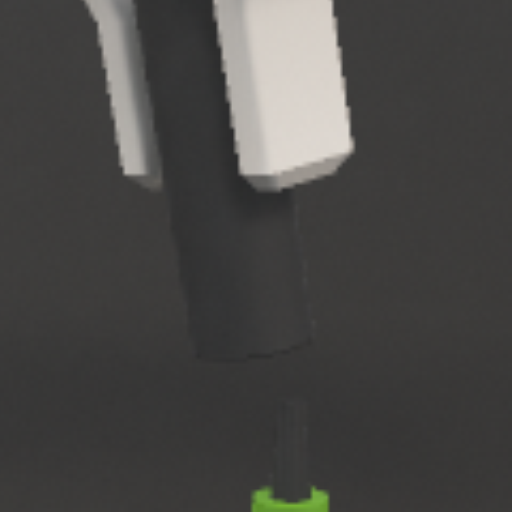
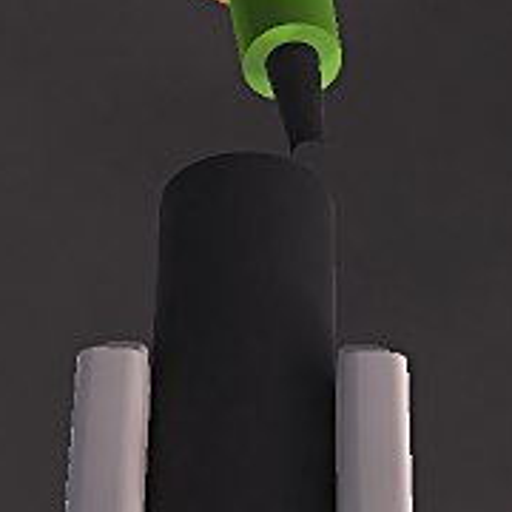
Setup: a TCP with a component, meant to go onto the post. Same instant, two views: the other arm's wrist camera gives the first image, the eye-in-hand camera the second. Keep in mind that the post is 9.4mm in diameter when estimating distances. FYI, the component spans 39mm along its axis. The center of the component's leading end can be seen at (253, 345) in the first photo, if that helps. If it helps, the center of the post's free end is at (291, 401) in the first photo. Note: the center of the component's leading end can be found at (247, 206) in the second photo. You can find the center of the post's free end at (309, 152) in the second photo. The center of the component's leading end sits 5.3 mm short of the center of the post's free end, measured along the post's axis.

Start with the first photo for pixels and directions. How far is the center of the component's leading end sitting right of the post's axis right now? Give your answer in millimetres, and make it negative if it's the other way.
-4
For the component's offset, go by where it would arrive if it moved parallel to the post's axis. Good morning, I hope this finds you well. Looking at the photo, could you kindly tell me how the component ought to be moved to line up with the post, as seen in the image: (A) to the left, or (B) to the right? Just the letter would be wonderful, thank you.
B
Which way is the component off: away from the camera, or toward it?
away
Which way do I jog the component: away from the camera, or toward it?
toward
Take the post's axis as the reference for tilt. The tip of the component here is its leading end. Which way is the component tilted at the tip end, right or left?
Right
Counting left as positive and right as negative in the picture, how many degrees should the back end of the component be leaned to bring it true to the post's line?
-9°
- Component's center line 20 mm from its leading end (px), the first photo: (224, 163)
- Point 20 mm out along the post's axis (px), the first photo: (293, 219)
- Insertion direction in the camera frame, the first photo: [-0.03, 0.92, 0.40]
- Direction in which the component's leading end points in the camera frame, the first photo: [0.13, 0.92, 0.38]
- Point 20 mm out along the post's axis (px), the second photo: (345, 339)
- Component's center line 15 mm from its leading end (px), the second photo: (243, 363)
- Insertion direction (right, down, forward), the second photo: [-0.12, -0.79, 0.60]
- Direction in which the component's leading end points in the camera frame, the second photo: [0.01, -0.85, 0.53]
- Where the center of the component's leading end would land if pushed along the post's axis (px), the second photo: (239, 160)
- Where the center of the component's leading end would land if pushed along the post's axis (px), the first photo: (253, 392)
